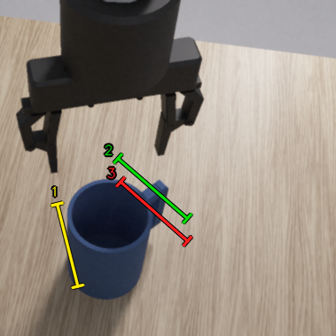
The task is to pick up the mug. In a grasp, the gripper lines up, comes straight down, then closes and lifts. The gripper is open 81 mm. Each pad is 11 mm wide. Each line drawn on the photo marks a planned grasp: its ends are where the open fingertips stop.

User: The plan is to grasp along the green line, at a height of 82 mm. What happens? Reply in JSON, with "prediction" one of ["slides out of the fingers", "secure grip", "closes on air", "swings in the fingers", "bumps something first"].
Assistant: {"prediction": "closes on air"}
